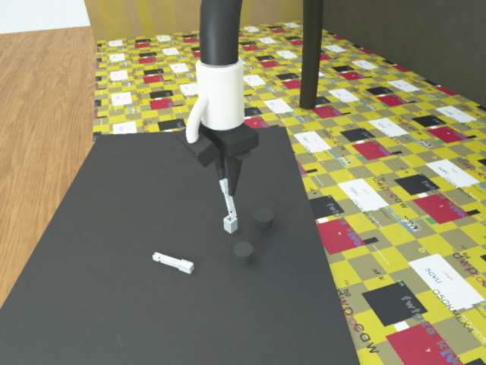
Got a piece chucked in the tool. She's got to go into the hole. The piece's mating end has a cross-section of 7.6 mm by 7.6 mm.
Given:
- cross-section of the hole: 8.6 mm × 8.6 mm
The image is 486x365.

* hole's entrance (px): [230, 218]
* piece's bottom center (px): [233, 216]
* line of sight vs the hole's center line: 47°
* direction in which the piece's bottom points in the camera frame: [0.19, 0.87, 0.45]
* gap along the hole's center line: 12.2 mm
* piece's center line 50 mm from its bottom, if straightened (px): [231, 190]
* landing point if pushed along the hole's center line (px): [233, 222]
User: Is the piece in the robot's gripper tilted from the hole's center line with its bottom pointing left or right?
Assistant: right
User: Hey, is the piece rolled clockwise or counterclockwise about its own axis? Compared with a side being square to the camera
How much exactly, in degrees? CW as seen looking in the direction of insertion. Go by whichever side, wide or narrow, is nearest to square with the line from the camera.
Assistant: Unclear from this view: somewhere between 3° counterclockwise and 72° counterclockwise. I'd look again from closer, or from another side.
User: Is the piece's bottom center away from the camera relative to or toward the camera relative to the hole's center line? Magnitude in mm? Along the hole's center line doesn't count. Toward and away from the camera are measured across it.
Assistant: Hard to tell from this view: probably between 16.0 mm toward and 7.0 mm toward. A closer look or another angle would help.
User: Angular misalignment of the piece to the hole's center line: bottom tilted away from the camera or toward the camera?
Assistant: toward
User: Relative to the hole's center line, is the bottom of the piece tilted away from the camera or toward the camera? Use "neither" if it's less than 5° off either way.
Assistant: toward
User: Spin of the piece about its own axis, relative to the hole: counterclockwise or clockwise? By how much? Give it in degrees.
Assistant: Unclear from this view: probably between 32° clockwise and 37° counterclockwise. A closer look or another angle would help.
